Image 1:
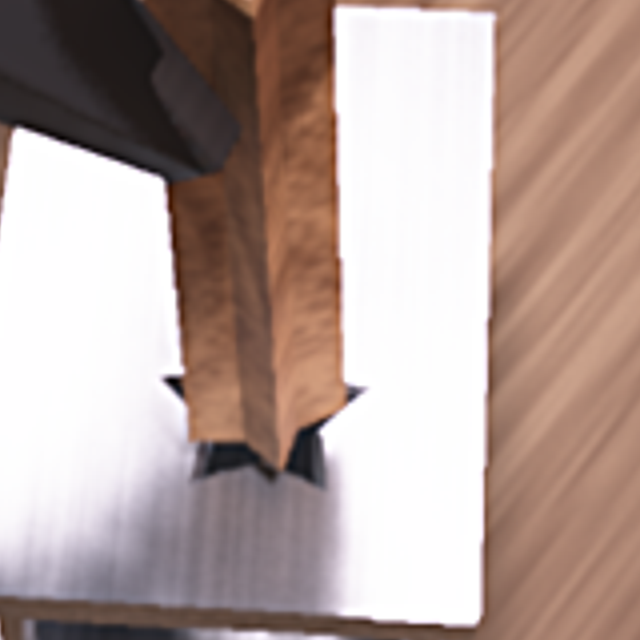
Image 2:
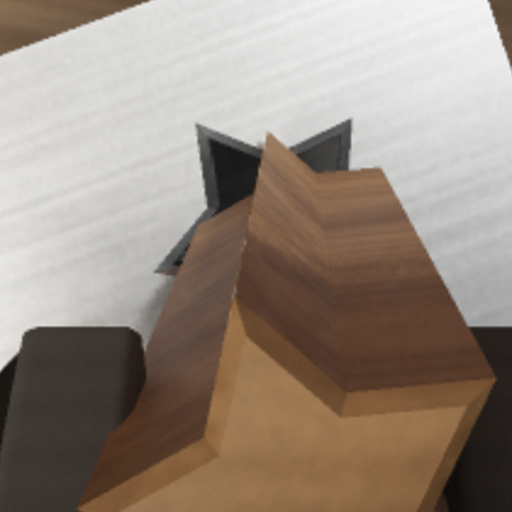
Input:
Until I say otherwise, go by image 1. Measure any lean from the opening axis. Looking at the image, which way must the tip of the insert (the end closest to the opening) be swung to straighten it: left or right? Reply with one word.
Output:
left

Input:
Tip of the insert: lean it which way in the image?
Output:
Left

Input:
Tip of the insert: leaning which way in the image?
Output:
Right

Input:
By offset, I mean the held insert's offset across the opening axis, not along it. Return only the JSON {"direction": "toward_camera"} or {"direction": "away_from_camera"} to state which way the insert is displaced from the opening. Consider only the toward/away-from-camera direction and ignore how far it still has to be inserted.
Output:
{"direction": "toward_camera"}

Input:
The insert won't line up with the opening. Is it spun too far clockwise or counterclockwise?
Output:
It's spun 20° too far clockwise.

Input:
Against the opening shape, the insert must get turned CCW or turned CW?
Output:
CCW

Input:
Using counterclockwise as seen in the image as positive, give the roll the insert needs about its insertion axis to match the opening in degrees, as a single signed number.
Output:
20
